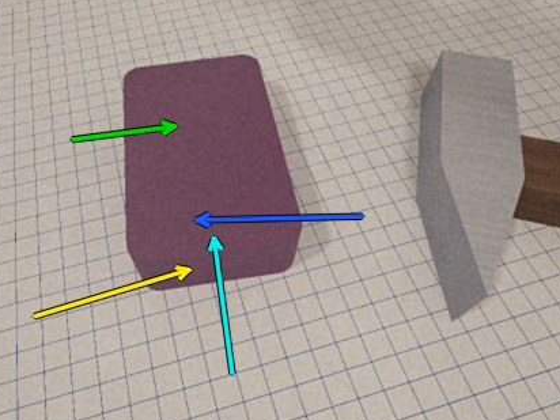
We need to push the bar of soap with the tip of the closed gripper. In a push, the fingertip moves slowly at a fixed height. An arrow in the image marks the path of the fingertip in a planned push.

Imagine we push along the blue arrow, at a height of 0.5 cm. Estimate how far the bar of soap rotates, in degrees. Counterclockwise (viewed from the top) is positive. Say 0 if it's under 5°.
-47
